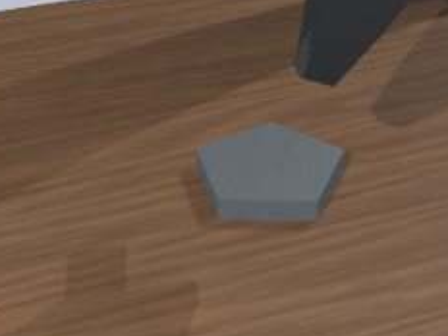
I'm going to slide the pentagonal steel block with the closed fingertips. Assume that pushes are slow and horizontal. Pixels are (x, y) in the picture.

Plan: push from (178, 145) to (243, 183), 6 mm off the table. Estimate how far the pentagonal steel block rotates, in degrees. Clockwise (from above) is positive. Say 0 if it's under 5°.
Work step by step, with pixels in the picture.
In the picture, it goes mostly right.
The center of mass is at (269, 172).
The push's line passes below the center of mass.
Pushing right, below the center of mass, turns it counterclockwise.
Answer: -37
